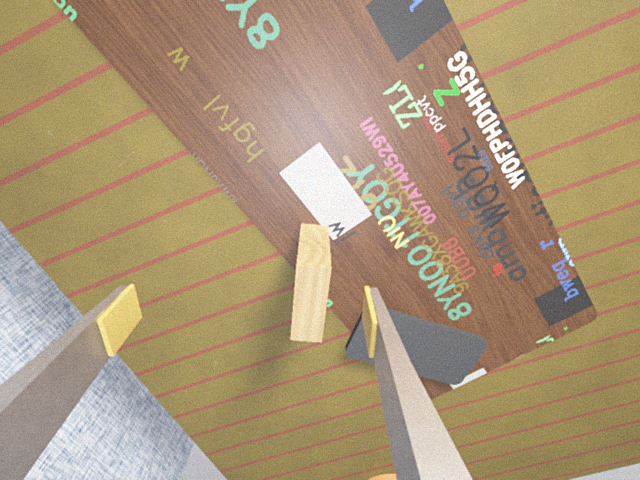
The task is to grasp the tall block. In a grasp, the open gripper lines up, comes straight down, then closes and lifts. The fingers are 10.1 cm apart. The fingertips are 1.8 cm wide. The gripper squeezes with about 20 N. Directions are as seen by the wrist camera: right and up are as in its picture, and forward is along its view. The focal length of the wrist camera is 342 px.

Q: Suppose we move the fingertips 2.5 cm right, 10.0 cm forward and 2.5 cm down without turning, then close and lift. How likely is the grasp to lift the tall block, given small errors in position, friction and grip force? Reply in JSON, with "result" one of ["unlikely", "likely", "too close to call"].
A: {"result": "too close to call"}
